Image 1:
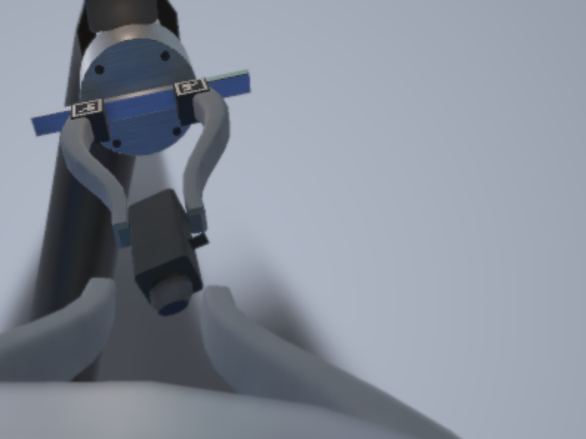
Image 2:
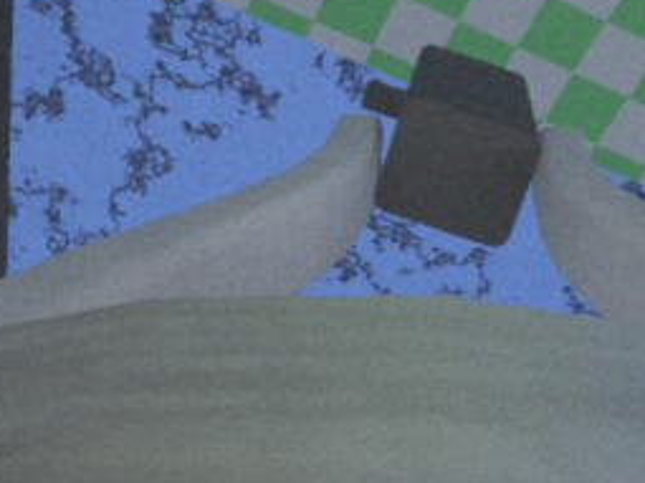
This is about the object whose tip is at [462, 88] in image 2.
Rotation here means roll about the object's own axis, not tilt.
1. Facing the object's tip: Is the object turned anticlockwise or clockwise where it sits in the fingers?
anticlockwise

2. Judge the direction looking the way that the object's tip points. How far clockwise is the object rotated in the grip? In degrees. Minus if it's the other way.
+15.2
